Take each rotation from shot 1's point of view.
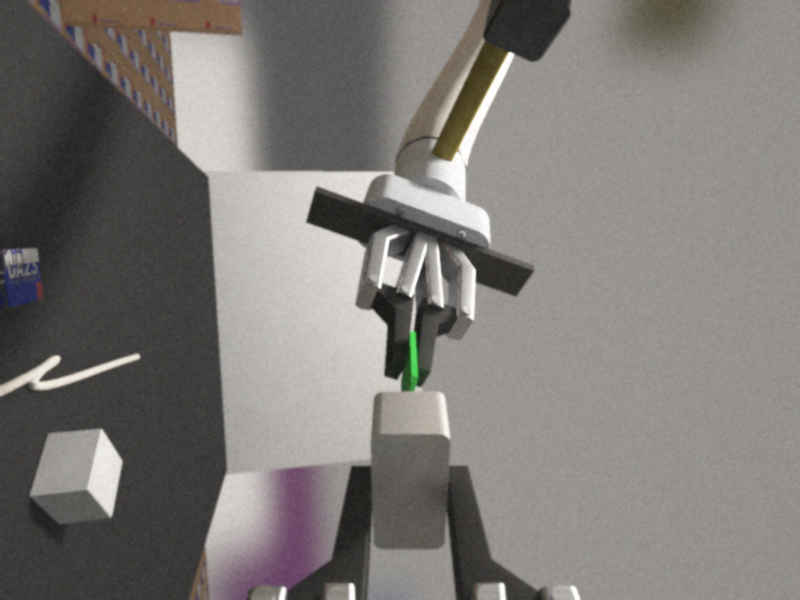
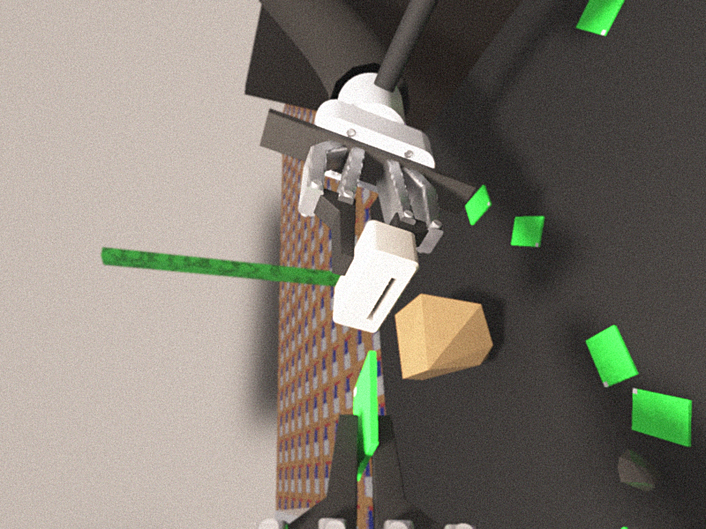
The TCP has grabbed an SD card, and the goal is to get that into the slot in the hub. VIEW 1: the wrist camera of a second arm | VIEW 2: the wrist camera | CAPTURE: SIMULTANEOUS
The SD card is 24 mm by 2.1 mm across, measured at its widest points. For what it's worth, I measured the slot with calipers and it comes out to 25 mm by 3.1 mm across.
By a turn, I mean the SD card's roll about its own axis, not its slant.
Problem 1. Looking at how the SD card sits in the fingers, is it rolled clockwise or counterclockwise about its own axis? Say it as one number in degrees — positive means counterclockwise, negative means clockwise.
12
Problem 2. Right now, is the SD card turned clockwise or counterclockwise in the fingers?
Counterclockwise
